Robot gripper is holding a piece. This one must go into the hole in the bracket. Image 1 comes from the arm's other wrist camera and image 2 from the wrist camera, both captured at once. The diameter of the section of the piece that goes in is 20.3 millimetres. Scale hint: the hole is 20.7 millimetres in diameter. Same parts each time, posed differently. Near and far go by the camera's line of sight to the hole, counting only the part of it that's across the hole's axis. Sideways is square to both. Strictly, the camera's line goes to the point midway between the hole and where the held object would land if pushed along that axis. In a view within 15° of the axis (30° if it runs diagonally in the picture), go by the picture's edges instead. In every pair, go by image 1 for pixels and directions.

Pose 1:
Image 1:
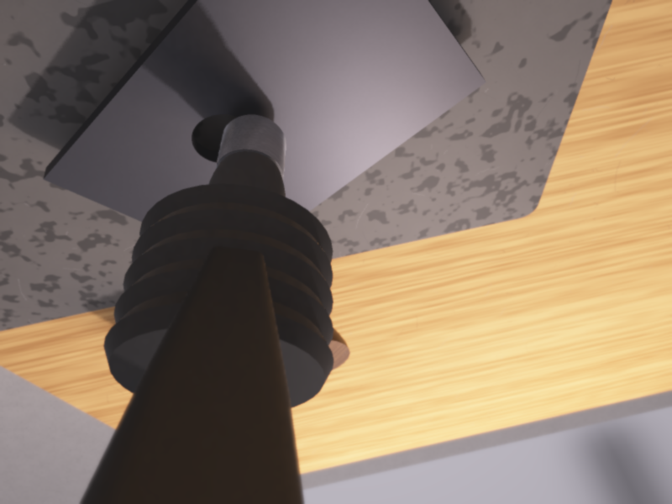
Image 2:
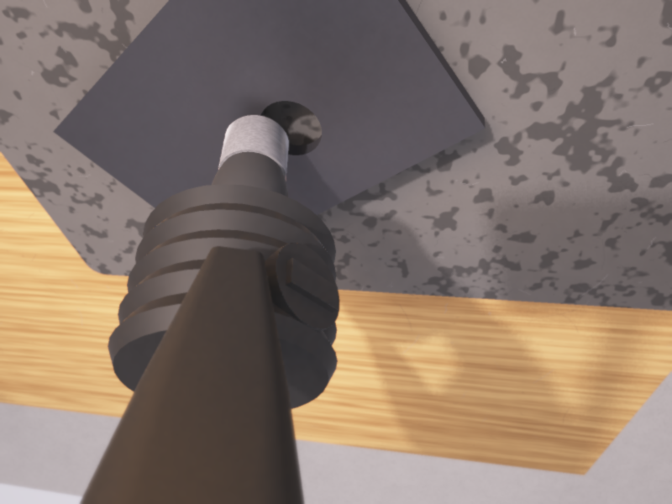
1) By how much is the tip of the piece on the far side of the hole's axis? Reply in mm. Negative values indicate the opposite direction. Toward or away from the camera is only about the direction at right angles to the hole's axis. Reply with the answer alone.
-3.1

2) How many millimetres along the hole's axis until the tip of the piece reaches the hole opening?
4.3 mm

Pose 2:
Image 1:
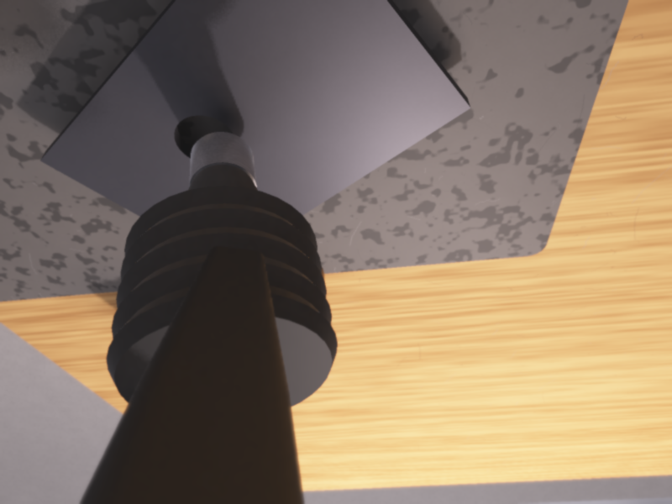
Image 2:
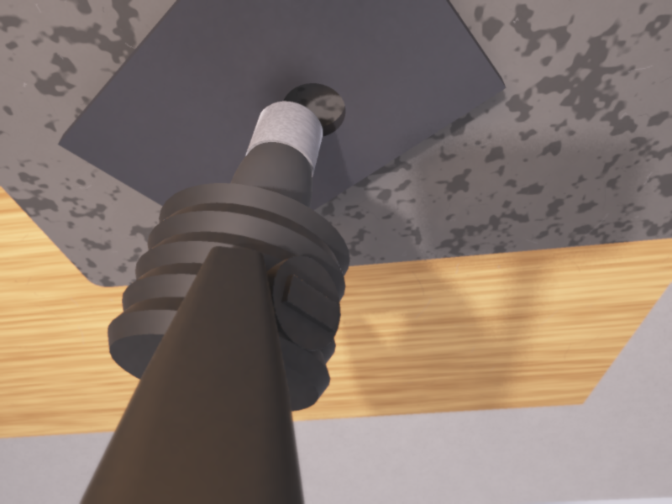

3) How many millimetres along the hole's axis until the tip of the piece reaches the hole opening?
8.0 mm

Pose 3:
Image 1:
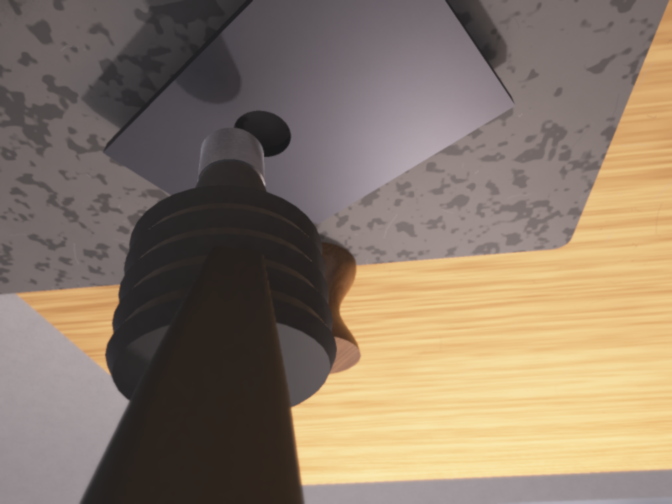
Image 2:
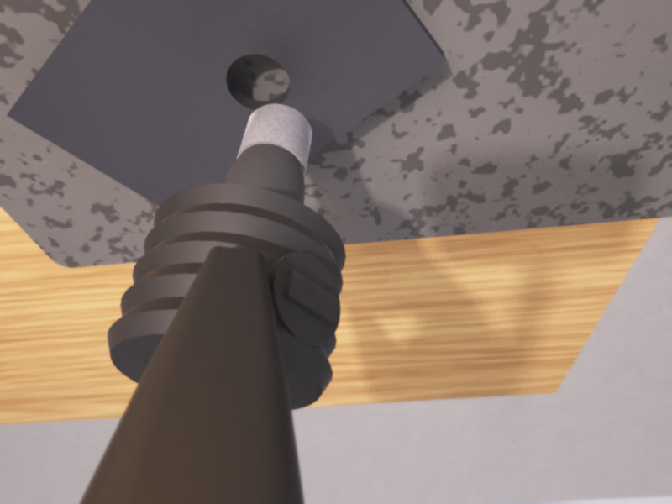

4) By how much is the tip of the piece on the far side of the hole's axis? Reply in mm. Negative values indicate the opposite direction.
-3.4

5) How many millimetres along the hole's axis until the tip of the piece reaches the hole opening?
16.4 mm

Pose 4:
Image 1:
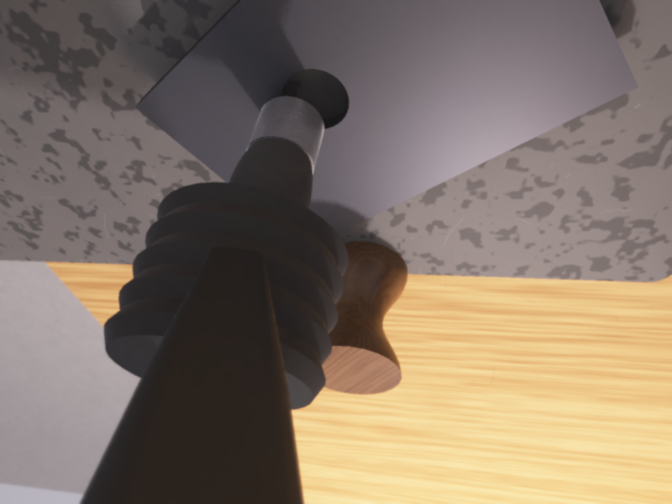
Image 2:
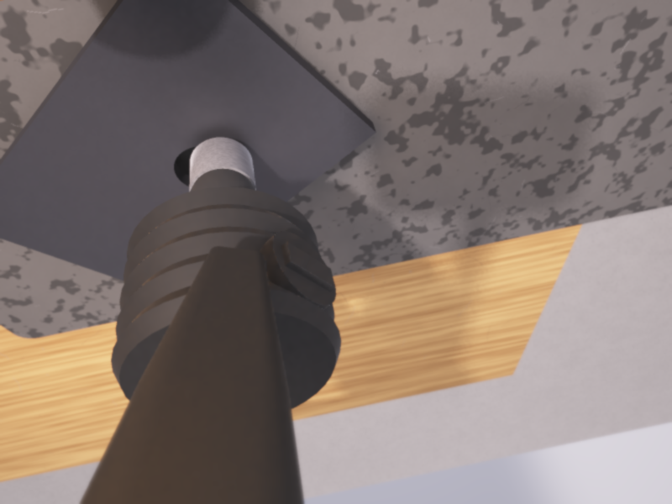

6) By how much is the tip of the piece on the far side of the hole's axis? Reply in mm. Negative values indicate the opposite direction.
7.3

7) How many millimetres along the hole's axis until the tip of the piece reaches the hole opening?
3.7 mm

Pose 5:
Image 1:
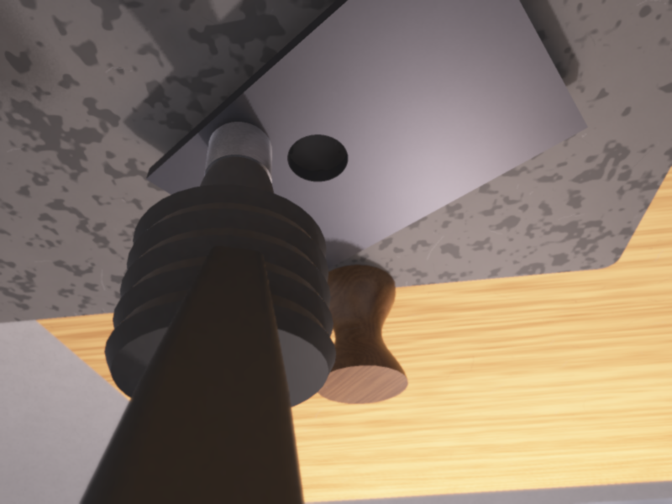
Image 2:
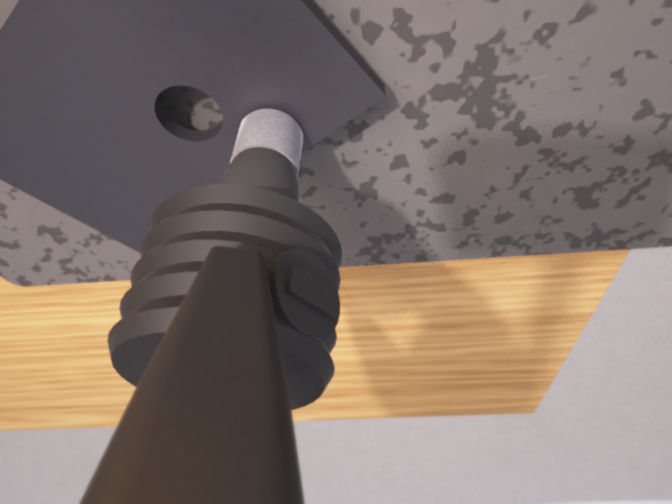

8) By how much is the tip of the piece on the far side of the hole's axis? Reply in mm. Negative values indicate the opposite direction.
-2.9

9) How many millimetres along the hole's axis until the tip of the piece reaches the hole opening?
0.7 mm
